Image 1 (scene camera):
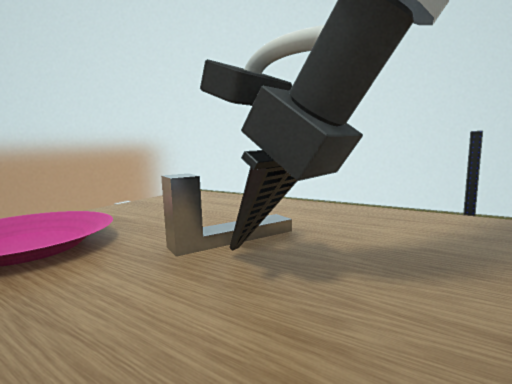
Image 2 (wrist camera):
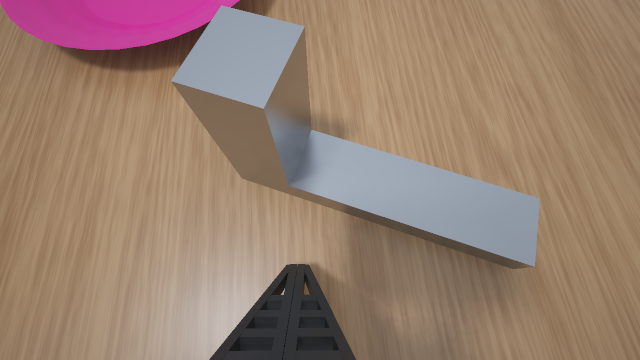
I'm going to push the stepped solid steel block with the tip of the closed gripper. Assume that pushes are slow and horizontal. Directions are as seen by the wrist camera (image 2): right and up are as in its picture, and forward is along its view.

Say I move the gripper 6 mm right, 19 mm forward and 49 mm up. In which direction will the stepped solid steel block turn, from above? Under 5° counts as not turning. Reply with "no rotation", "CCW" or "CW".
CW

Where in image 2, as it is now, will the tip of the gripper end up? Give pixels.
[313, 155]

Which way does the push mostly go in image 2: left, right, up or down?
up

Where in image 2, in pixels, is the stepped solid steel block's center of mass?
[332, 157]

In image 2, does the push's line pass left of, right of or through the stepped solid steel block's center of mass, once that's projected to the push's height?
Left of it

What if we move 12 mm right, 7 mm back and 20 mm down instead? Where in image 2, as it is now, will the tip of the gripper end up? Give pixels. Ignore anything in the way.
[326, 326]
